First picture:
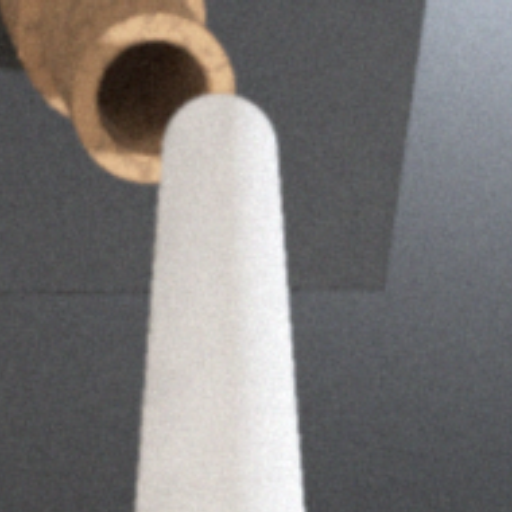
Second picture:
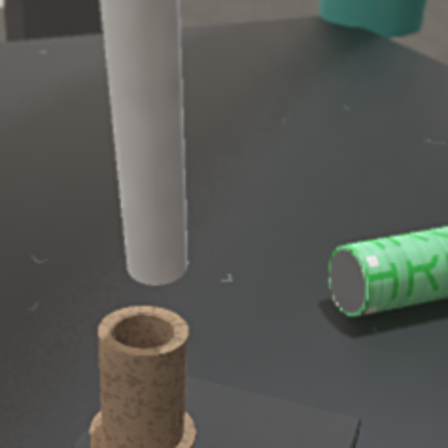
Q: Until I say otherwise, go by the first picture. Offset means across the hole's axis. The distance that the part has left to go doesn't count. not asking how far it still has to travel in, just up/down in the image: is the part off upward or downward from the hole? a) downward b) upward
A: a
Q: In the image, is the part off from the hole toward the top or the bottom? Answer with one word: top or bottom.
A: bottom
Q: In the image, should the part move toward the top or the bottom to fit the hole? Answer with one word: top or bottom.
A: top
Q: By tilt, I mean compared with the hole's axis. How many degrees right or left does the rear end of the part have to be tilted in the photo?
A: 13° right.
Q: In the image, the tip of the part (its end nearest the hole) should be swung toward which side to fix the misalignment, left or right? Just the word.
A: left
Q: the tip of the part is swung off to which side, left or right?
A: right
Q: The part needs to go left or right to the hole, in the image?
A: Left
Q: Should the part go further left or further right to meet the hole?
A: left
